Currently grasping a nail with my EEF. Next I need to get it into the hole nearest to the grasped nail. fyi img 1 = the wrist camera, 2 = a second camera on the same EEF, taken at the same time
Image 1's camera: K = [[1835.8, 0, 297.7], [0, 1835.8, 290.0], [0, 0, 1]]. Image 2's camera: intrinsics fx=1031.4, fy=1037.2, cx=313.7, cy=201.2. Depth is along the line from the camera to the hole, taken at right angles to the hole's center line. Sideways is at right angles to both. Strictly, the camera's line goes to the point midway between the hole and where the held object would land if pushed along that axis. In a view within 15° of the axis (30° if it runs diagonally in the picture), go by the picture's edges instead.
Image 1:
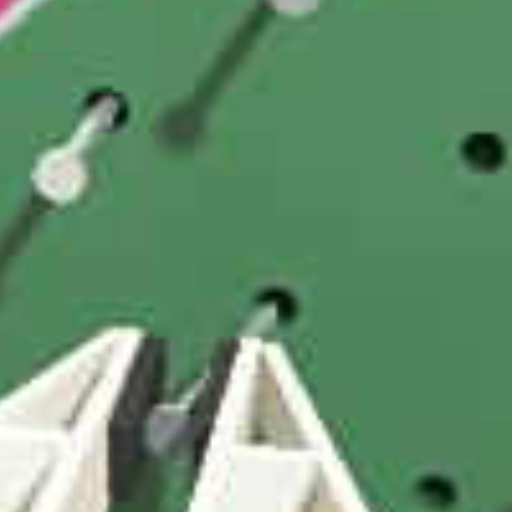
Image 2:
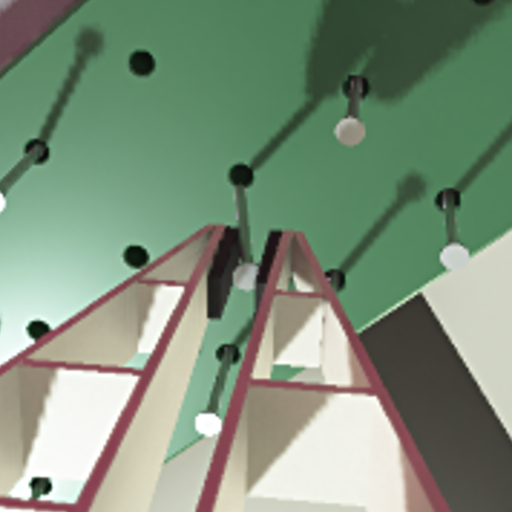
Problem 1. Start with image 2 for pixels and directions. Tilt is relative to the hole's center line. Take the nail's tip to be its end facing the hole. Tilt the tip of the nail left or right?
Right

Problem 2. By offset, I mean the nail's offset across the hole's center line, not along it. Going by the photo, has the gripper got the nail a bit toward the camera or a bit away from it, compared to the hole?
A bit away from the camera, 1.2 mm.

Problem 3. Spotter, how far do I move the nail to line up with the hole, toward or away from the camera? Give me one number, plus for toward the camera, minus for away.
+1.2 mm

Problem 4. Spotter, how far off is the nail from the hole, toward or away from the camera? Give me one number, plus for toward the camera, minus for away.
-1.2 mm
